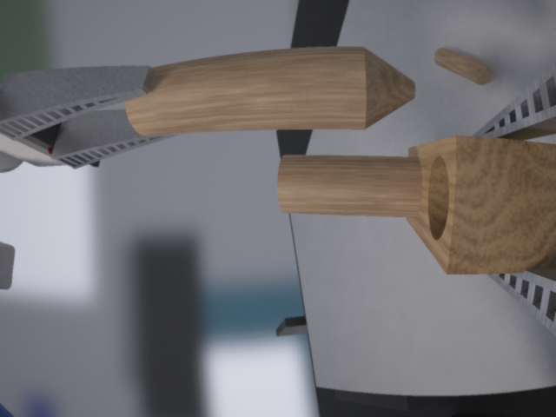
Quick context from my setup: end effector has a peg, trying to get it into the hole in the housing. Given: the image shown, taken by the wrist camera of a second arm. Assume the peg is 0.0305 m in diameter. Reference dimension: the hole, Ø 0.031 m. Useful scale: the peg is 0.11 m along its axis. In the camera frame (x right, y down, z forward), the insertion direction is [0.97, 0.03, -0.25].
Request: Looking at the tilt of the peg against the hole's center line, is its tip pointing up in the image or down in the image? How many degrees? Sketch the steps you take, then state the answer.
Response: Tip at (413,90)
50 mm back along its center line: (278,89)
If it were straight, that would be at (279,91)
The difference has a component of 1.4 px up in the image
At about 2.57 px/mm, that's 1.4 / 2.57 = 0.5 mm
Its tail end leans asin(0.5 / 50) = 1° that way, so its tip points down in the image
=> 1 deg down
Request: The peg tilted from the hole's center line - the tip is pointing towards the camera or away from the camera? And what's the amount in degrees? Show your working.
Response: If it were straight, the peg would be seen about 80° from end-on
It's seen about 78° from end-on
Its tail end leans 80 - 78 = 2° towards the camera, so its tip points away from the camera
=> 2 deg away
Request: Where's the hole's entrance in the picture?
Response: (437,197)
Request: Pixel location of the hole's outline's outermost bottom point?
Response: (433,238)
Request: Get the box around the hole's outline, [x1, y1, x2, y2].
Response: [428, 155, 449, 239]
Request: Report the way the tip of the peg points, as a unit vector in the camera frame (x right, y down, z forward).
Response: [0.97, 0.04, -0.23]
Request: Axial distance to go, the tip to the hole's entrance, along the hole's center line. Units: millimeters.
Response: 9.4 mm
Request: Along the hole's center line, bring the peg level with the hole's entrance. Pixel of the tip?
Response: (438,91)
